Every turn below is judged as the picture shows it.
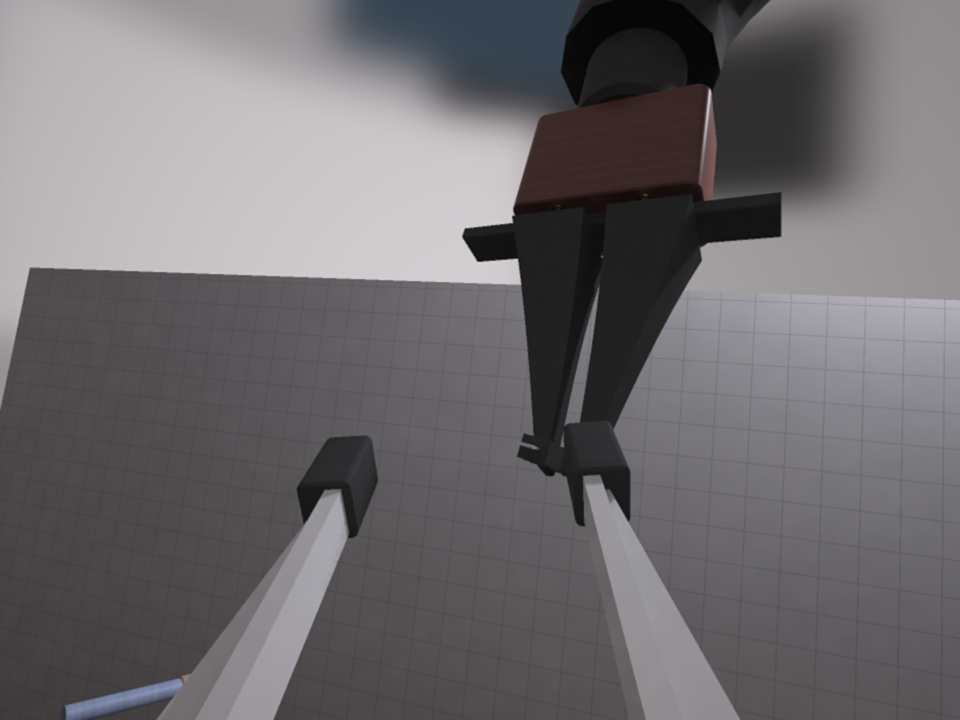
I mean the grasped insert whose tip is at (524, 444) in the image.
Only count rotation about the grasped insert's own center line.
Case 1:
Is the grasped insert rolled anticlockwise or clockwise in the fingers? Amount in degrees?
clockwise, 10°

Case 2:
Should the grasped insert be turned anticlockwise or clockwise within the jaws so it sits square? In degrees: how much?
anticlockwise, 10°

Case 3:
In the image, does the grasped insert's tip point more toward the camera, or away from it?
toward
